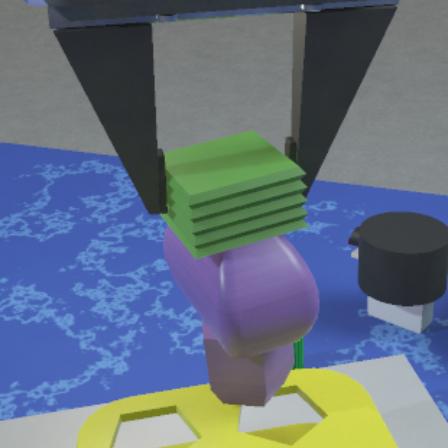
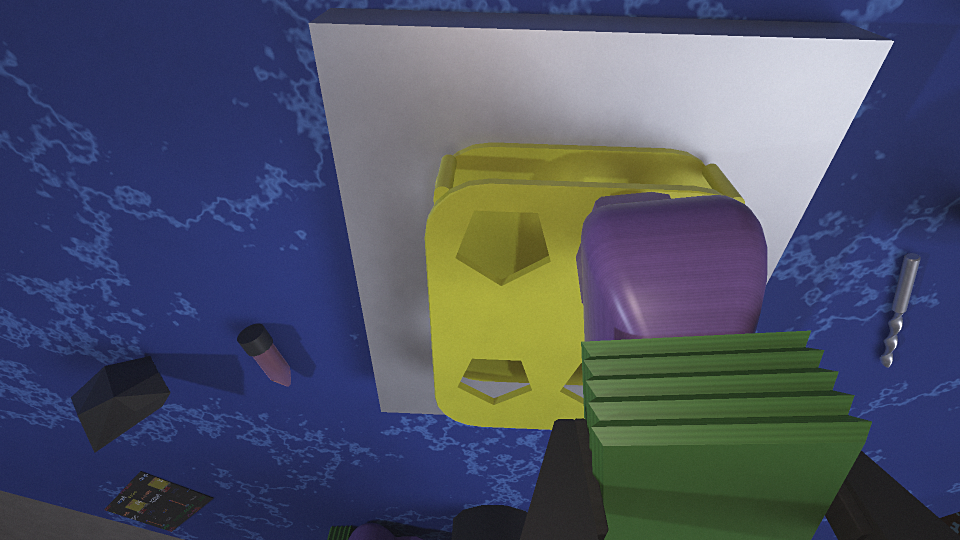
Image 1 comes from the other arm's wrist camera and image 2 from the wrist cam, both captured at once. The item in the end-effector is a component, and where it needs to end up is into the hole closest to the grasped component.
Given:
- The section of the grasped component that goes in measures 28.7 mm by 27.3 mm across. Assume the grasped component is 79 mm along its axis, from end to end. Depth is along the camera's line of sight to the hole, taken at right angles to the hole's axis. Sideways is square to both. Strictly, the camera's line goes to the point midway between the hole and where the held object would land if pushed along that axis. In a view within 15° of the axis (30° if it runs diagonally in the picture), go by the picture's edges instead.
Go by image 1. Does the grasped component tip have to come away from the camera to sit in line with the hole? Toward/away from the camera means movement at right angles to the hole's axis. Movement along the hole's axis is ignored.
no
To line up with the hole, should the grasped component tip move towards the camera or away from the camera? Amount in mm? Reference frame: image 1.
towards, 10 mm
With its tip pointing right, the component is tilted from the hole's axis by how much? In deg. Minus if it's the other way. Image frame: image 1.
3
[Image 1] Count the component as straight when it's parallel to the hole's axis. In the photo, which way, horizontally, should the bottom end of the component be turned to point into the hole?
Left
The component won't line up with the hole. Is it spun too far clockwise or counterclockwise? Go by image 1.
It's spun 10° too far counterclockwise.
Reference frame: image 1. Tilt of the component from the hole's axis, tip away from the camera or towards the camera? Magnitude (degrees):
towards, 1°
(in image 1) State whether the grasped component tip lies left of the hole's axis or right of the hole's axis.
left
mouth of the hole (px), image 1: (278, 413)
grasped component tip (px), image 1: (249, 387)
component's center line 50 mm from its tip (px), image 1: (234, 252)
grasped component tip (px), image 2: (625, 223)
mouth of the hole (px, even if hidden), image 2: (637, 252)
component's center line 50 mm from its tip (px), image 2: (666, 358)
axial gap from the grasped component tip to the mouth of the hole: 3 mm
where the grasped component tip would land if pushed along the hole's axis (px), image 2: (623, 218)
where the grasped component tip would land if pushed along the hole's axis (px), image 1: (250, 394)
